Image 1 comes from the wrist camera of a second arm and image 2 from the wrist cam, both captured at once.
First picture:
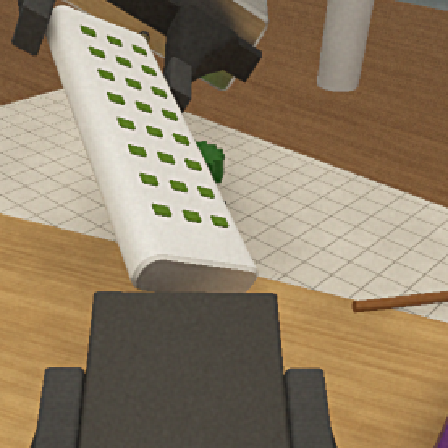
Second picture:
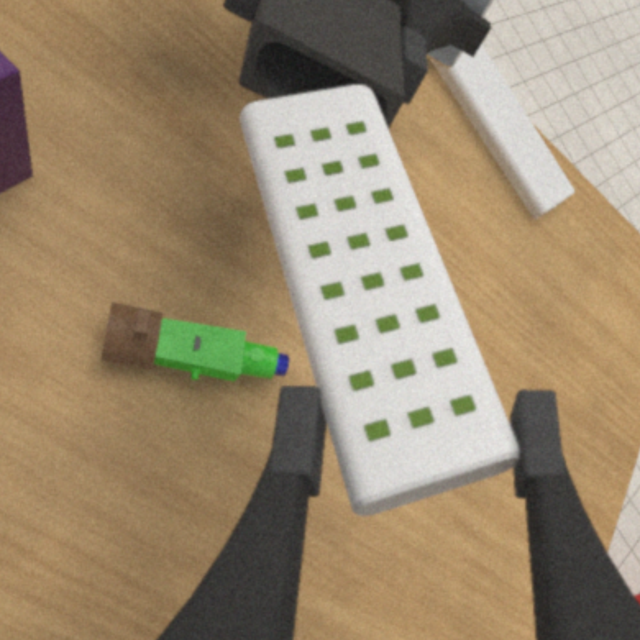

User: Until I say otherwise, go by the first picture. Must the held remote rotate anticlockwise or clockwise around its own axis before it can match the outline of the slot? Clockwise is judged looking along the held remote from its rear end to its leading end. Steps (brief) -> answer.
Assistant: Across its leading end, its midline runs from (139, 273) to (250, 286)
Matched to the slot, that would run from (133, 296) to (261, 265)
So it's rolled about 29° anticlockwise
Answer: clockwise
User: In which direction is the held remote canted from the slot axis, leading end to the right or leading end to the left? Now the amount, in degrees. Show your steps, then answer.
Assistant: Leading end at (199, 280)
50 mm back along its center line: (147, 157)
If it were straight, that would be at (197, 152)
The difference has a component of 50.3 px to the left
At about 3.25 px/mm, that's 50.3 / 3.25 = 15.5 mm
Its rear end leans asin(15.5 / 50) = 18° that way, so its leading end points to the right
Answer: right, 18°
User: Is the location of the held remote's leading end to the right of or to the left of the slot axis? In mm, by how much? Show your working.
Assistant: Leading end at (199, 280), slot at (185, 316)
Gap along the axis ≈ 12.1 mm
Pushed straight in, it lands at (199, 318)
Its miss has a component of 13.7 px to the right
Scale that way ≈ 3.9 px/mm
Offset = 13.7 / 3.9 = 3.5 mm
Answer: right, 3.5 mm
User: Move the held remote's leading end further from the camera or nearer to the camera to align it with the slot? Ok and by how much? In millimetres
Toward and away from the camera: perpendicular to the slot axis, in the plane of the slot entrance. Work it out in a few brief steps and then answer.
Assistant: The first picture: leading end at (199, 280), slot at (185, 316)
The second picture: leading end at (308, 112), slot at (323, 91)
Let g be the gap along the axis, d the offset away from the first picture's camera, and s the offset to the right in the first picture
s ≈ 3.5 mm
In the first picture it looks 9.5 mm out along the axis: 0.82 g - 0.58 d + 0.01 s = 9.5
In the second picture it looks 5.9 mm out along the axis: 0.51 g + 0.82 d - 0.27 s = 5.9
Solving: g = 12.1 mm, d = 0.8 mm
Answer: nearer, 0.8 mm
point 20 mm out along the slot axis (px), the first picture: (186, 256)
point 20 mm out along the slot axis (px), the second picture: (320, 132)
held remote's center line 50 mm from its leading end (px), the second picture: (357, 250)
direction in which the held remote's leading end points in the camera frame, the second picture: [-0.33, -0.87, 0.36]
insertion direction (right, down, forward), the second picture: [-0.07, -0.84, 0.53]
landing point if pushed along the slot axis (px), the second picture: (311, 87)
